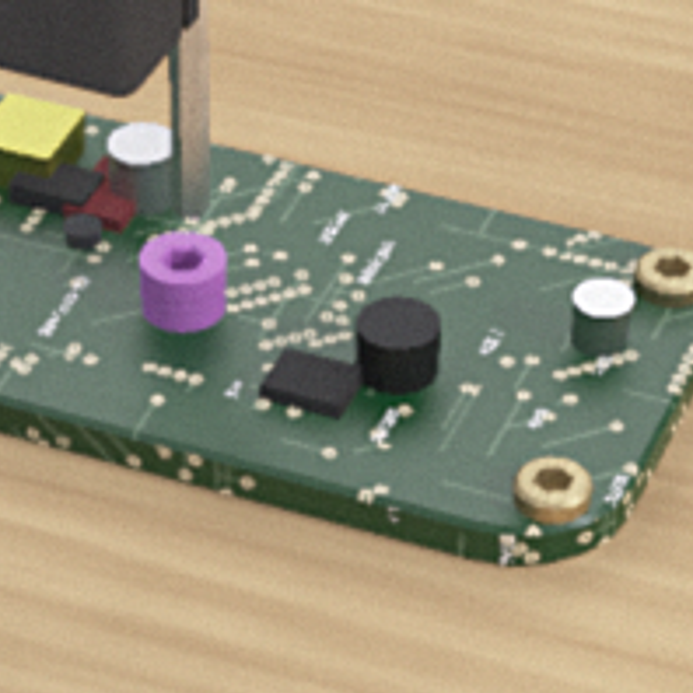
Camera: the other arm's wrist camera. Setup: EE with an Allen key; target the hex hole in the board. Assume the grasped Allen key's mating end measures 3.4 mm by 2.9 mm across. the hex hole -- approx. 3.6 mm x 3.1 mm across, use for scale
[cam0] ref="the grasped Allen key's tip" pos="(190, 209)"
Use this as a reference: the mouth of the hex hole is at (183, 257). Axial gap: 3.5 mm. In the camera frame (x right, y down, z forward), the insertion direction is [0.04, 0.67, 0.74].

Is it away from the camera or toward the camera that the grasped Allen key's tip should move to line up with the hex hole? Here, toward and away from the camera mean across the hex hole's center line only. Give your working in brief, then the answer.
Tip at (190, 209), hex hole at (183, 257)
Gap along the axis ≈ 3.5 mm
Pushed straight in, it lands at (190, 243)
Its miss has a component of 14.0 px away from the camera
Scale that way ≈ 6.96 px/mm
Offset = 14.0 / 6.96 = 2.0 mm
So: Toward

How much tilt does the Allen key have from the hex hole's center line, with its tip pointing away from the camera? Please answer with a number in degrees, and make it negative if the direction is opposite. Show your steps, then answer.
If it were straight, the Allen key would be seen about 55° from end-on
It's seen about 55° from end-on
Its back end leans 55 - 55 = 0°
So: 0

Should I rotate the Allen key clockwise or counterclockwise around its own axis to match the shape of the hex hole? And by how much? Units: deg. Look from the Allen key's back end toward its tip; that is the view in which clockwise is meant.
Unclear from this view: somewhere between 20 degrees clockwise and 15 degrees counterclockwise. A closer look or another angle would help.

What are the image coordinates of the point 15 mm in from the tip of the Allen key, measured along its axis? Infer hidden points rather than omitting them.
(188, 57)

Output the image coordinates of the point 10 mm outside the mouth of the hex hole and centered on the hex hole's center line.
(181, 159)
